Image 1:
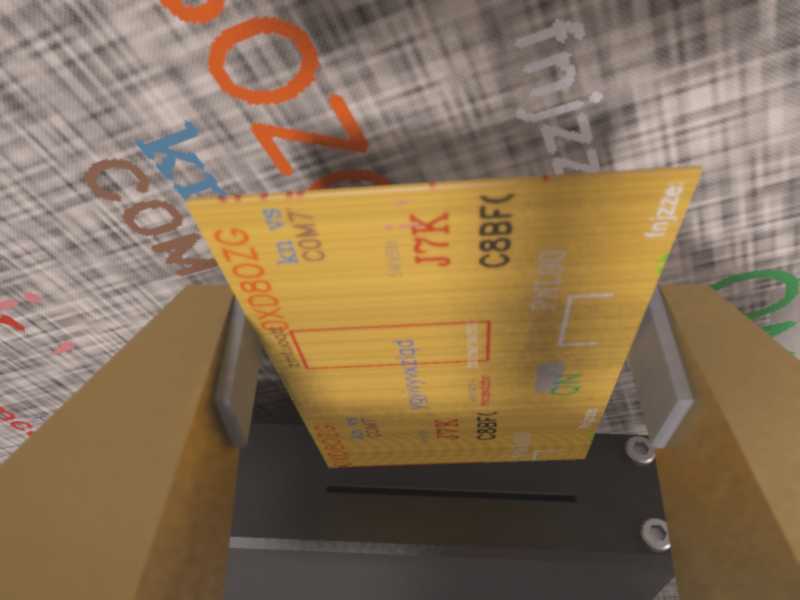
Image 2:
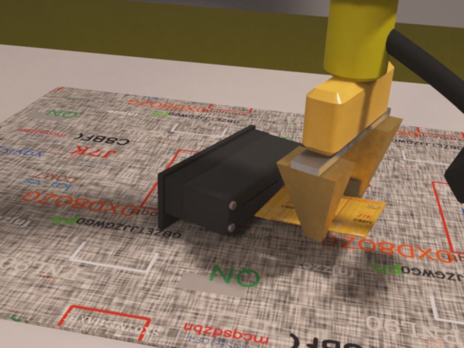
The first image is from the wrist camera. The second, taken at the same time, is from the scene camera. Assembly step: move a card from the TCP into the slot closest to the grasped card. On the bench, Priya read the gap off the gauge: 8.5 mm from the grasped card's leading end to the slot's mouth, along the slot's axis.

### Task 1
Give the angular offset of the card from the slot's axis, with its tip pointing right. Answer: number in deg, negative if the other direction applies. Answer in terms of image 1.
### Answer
4
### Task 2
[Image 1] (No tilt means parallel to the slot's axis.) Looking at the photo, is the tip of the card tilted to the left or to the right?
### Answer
To the right.
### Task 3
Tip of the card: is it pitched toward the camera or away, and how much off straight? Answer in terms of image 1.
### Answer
Away, 8°
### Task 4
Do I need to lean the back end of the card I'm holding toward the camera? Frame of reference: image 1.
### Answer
No.
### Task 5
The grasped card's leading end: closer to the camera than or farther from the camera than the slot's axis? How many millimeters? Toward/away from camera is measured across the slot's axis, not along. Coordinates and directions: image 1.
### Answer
3 mm farther
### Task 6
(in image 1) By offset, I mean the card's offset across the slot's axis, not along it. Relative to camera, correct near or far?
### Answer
Near
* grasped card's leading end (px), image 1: (455, 461)
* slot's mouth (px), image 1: (450, 492)
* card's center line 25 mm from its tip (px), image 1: (452, 414)
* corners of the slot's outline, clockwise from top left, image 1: (331, 485), (570, 494), (571, 500), (330, 491)
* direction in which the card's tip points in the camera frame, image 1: [0.09, 0.53, 0.84]
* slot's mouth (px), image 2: (261, 192)
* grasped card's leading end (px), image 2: (269, 199)
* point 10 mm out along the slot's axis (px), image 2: (271, 196)
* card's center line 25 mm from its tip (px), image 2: (298, 205)
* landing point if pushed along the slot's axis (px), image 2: (260, 196)
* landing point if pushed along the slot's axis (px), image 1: (452, 479)
